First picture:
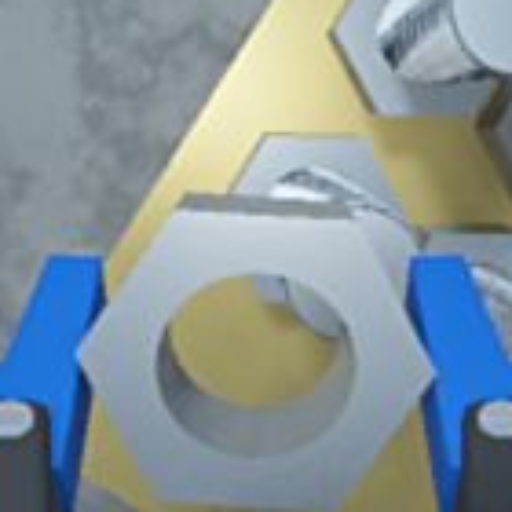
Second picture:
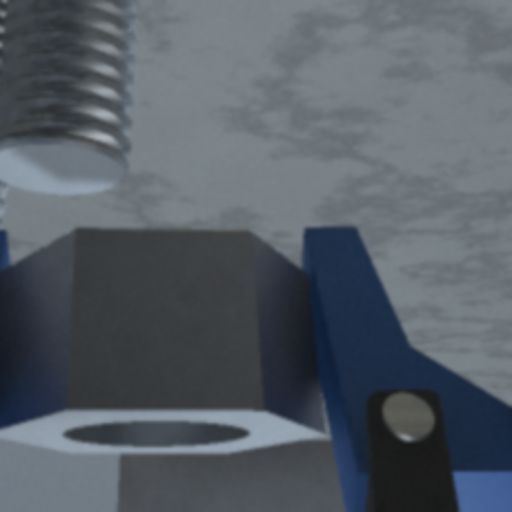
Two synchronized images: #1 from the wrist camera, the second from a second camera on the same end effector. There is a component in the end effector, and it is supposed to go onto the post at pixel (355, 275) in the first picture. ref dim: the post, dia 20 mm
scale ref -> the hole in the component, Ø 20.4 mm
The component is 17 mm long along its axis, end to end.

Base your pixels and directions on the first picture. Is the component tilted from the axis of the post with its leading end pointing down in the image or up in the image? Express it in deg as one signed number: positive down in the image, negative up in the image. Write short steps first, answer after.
Leading end at [255, 327]
10 mm back along its center line: [255, 349]
If it were straight, that would be at [259, 348]
The difference has a component of 1.0 px down in the image
At about 8.65 px/mm, that's 1.0 / 8.65 = 0.1 mm
Its back end leans asin(0.1 / 10) = 1° that way, so its leading end points up in the image
Final answer: -1
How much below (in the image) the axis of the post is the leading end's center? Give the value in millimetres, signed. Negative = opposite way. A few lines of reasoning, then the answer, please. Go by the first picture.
Leading end at [255, 327], post at [355, 275]
Gap along the axis ≈ 13.2 mm
Pushed straight on, it lands at [251, 303]
Its miss has a component of 25.5 px down in the image
Scale that way ≈ 7.27 px/mm
Offset = 25.5 / 7.27 = 3.5 mm
Final answer: 3.5
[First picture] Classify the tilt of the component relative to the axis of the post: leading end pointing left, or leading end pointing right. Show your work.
Leading end at [255, 327]
10 mm back along its center line: [255, 349]
If it were straight, that would be at [259, 348]
The difference has a component of 3.6 px left
At about 9.26 px/mm, that's 3.6 / 9.26 = 0.4 mm
Its back end leans asin(0.4 / 10) = 2° that way, so its leading end points right
Final answer: right
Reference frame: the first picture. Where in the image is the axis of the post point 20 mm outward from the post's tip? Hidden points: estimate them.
[380, 308]
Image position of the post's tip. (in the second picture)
[55, 170]
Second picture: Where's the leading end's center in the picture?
[155, 271]
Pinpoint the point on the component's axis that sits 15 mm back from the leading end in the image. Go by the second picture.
[156, 413]
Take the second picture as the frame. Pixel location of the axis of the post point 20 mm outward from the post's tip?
[38, 335]
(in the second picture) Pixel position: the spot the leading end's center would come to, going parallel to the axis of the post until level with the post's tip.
[159, 164]
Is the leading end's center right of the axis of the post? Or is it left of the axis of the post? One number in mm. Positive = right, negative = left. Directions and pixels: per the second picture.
13.3
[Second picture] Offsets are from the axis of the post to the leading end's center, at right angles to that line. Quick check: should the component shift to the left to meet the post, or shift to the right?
It should shift to the left.
